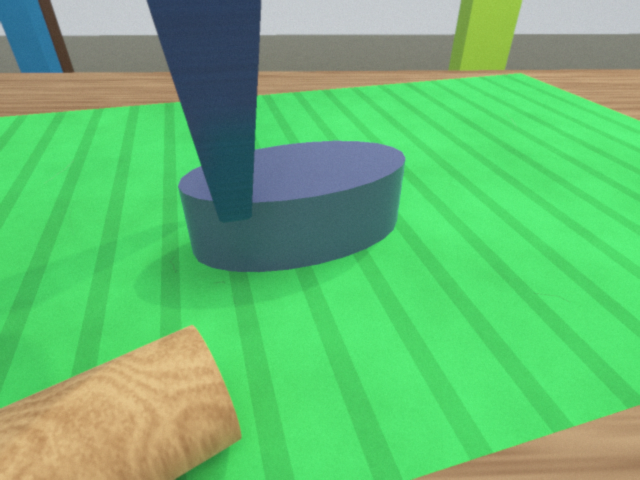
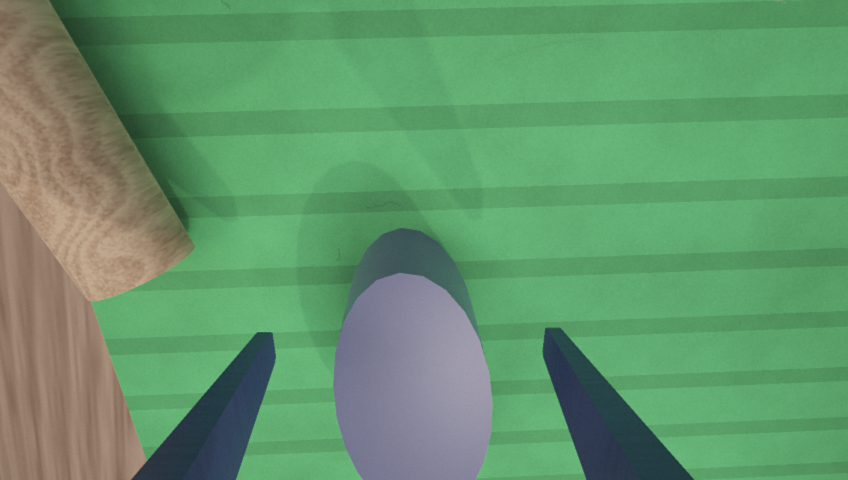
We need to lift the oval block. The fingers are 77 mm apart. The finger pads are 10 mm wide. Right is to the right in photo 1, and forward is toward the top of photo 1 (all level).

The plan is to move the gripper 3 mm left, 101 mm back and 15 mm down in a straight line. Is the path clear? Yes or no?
No
